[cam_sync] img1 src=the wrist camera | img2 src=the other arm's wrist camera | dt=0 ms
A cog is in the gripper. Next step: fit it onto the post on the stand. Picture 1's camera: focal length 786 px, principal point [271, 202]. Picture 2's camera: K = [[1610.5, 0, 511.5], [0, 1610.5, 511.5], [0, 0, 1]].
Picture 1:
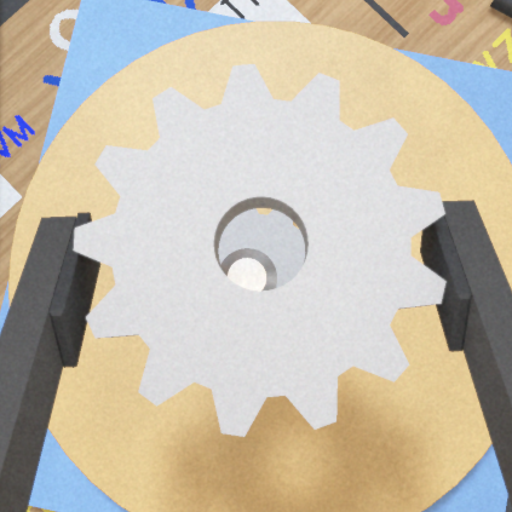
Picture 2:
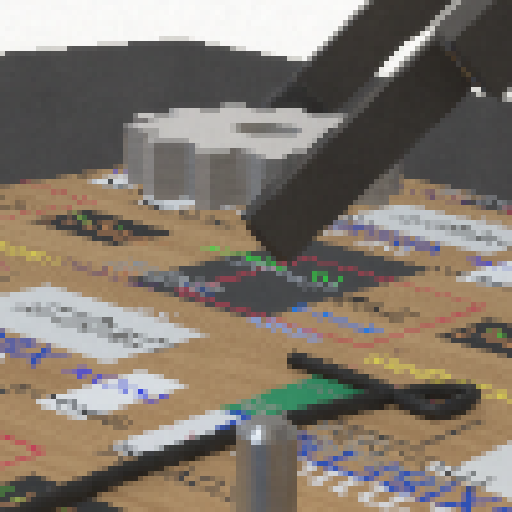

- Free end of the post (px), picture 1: [246, 277]
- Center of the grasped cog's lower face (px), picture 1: [261, 250]
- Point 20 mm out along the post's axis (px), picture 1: [243, 268]
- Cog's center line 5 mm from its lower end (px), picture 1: [261, 246]
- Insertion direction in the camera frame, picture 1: [0.00, 0.16, 0.99]
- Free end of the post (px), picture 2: [267, 420]
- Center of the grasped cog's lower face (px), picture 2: [266, 183]
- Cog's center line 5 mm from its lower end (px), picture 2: [266, 153]
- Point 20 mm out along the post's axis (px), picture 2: [269, 308]
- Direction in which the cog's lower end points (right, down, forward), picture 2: [-0.08, 0.92, 0.40]
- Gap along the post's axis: 40.3 mm
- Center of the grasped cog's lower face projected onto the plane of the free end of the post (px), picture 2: [262, 414]
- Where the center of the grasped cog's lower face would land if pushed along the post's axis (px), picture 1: [264, 273]
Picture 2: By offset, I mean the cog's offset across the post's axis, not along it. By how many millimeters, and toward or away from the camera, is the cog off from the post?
3.1 mm away from the camera.
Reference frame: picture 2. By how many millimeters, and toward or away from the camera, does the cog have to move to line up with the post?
3.1 mm toward the camera.
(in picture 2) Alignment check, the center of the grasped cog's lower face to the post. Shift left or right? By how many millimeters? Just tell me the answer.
0.9 mm right
